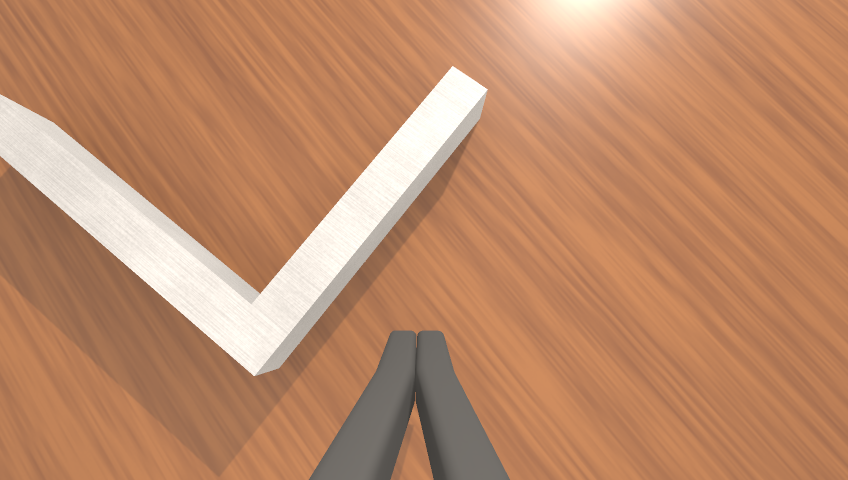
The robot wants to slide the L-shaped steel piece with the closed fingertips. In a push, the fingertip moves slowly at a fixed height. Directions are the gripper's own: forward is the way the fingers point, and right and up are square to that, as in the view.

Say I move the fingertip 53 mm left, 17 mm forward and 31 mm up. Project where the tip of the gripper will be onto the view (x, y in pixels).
(249, 231)

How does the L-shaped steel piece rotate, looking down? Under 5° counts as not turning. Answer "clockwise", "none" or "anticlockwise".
none
